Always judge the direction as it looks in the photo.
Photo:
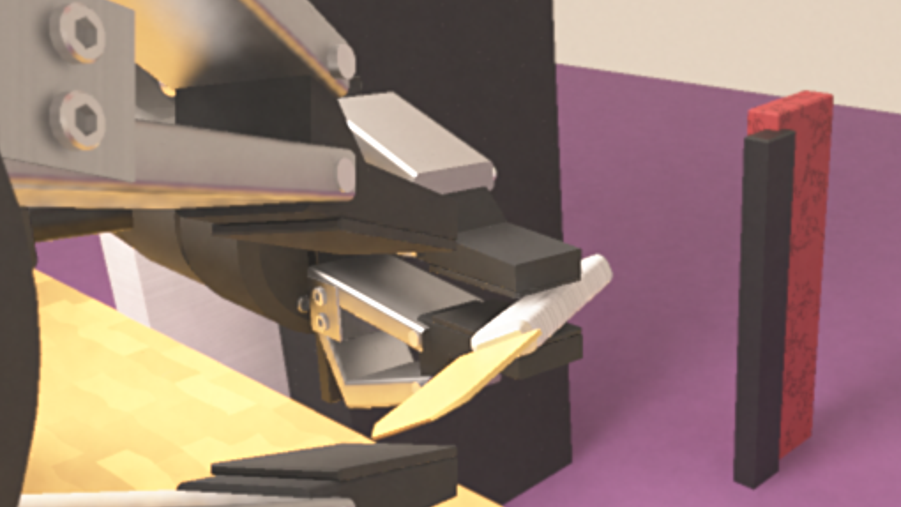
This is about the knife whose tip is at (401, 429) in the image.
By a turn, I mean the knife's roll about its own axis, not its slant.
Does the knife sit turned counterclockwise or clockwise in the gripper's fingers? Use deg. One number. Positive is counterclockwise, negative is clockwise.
24
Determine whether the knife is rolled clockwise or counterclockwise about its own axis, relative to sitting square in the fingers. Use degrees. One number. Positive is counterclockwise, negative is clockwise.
24
